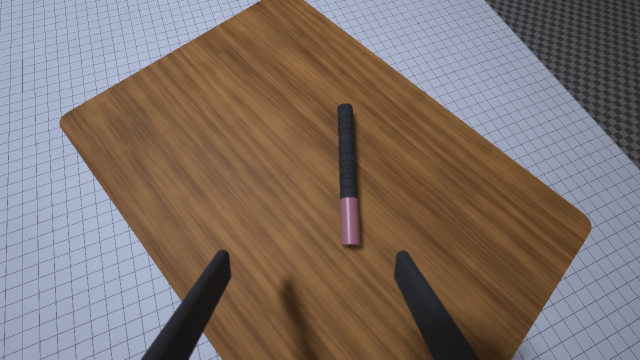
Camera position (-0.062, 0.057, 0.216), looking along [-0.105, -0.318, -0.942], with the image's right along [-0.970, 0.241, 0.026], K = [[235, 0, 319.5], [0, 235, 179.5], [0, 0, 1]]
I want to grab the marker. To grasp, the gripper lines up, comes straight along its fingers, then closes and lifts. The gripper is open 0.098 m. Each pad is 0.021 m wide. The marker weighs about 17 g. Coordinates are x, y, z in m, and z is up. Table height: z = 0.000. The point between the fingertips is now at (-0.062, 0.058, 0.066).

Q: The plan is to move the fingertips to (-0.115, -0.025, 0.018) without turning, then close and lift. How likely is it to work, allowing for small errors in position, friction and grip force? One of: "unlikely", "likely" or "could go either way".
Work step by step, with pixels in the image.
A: Open fingertips: (294, 156) and (400, 157)
Their height above the table: 0.018 m
Way in: clear.
The fingers overlap it by 0.004 m from their tips.
They meet a corner or a slope.
That's too steep for friction to hold.
Answer: unlikely
